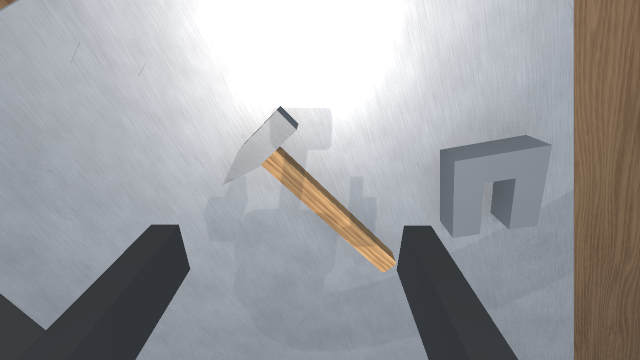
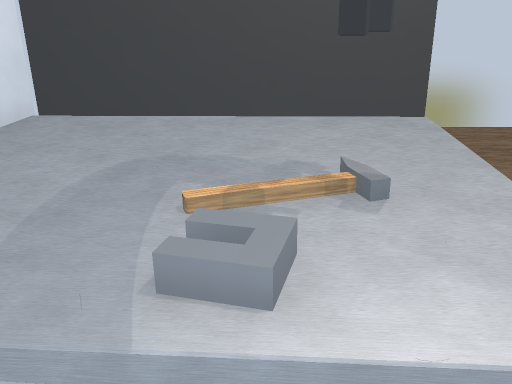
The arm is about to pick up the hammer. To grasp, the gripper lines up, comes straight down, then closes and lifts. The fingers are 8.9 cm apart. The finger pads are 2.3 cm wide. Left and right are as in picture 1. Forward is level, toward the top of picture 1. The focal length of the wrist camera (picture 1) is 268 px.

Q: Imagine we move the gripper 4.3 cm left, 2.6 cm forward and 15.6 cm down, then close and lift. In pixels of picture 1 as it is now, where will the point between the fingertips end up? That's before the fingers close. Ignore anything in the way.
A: [260, 111]

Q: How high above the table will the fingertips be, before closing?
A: 1.4 cm

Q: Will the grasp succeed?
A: No.

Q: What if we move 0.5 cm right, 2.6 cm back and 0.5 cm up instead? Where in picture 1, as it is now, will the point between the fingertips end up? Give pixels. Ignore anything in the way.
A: [305, 299]
